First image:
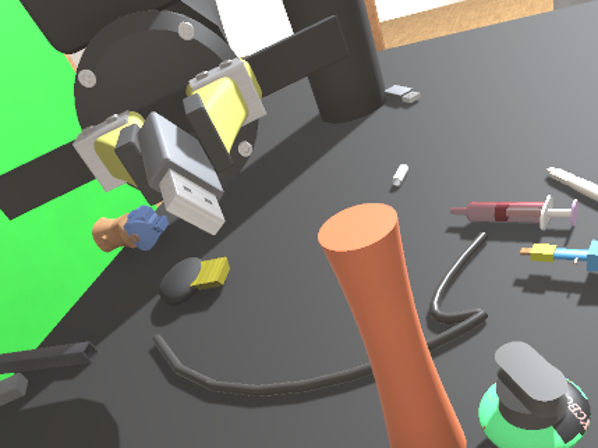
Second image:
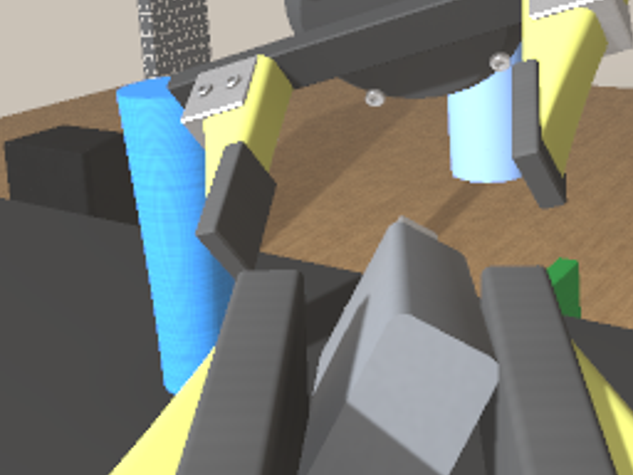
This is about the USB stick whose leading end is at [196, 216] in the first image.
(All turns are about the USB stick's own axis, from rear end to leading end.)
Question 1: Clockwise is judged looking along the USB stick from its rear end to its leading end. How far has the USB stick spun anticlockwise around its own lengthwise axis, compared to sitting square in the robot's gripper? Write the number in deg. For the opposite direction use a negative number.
-29
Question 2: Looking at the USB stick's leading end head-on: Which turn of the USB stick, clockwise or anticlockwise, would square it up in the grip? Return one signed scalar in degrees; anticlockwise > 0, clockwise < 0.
-29
